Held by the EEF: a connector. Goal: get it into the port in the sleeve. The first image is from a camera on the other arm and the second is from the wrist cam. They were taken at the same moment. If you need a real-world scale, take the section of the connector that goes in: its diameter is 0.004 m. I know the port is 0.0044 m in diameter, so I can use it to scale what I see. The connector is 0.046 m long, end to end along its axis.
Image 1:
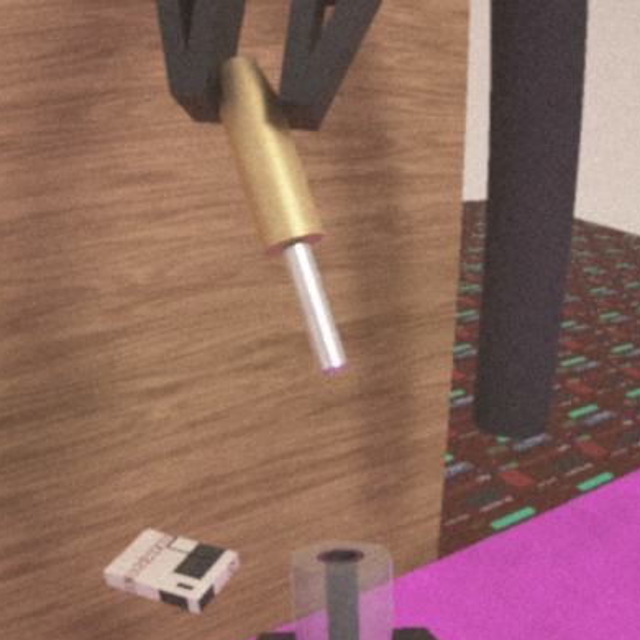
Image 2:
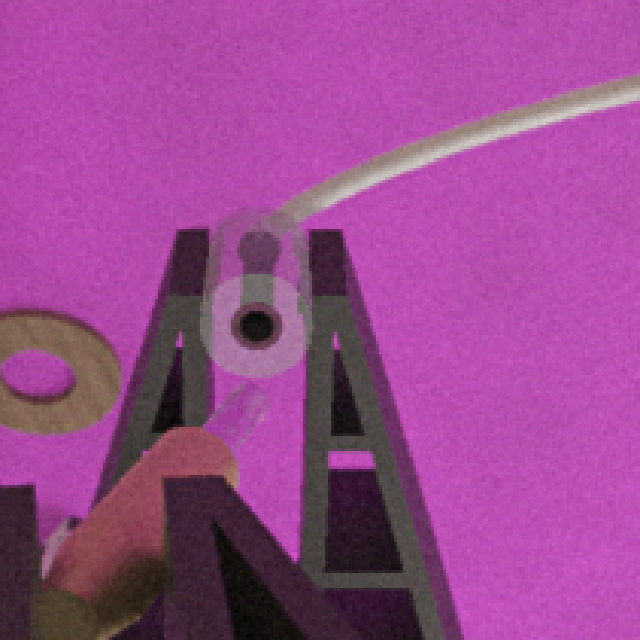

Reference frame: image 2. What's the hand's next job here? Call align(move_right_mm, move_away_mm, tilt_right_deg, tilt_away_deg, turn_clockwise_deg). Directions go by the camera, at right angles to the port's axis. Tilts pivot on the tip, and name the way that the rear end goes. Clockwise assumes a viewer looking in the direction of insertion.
align(0.1, 3.0, 16, 5, 0)
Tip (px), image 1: (334, 371)
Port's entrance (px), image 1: (340, 556)
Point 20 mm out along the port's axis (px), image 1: (335, 407)
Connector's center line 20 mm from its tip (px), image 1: (289, 231)
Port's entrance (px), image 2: (256, 326)
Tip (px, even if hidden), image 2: (252, 399)
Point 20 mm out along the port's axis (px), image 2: (253, 404)
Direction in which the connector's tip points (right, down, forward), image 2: [0.39, -0.22, 0.90]
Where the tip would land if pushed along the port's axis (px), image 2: (256, 304)
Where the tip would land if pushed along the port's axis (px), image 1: (340, 549)
